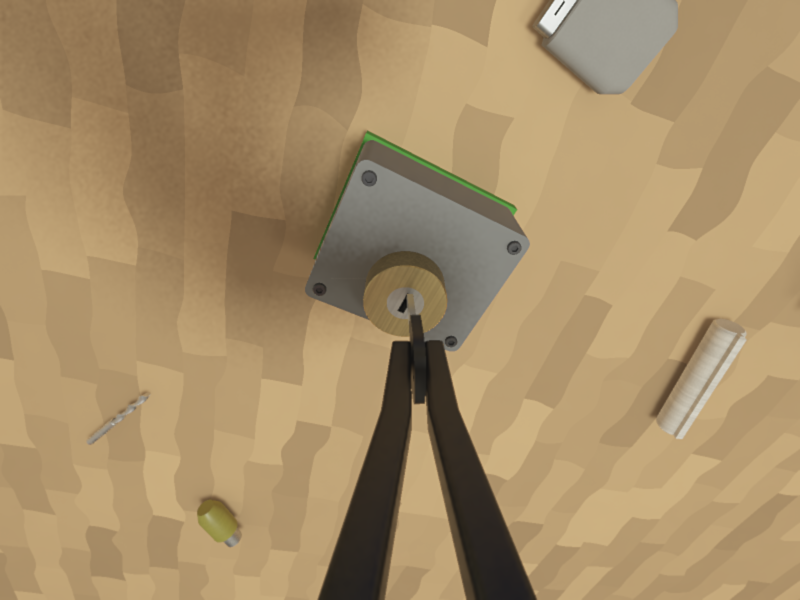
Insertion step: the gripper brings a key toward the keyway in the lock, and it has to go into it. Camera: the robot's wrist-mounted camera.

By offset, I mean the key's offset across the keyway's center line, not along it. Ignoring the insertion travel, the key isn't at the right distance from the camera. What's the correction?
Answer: Move it farther from the camera.

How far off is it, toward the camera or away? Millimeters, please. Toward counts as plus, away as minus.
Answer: +2.7 mm

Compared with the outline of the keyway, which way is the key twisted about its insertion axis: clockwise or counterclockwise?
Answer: It's twisted counterclockwise.

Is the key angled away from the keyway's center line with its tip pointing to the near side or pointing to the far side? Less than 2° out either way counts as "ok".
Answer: ok

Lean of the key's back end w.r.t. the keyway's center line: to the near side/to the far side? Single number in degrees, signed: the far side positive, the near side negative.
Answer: -1
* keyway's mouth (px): (405, 303)
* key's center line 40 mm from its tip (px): (418, 368)
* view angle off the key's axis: 31°
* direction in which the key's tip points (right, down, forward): [-0.07, -0.50, 0.86]
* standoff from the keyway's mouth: 1.5 mm
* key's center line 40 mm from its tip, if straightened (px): (411, 371)
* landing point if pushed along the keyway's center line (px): (409, 297)
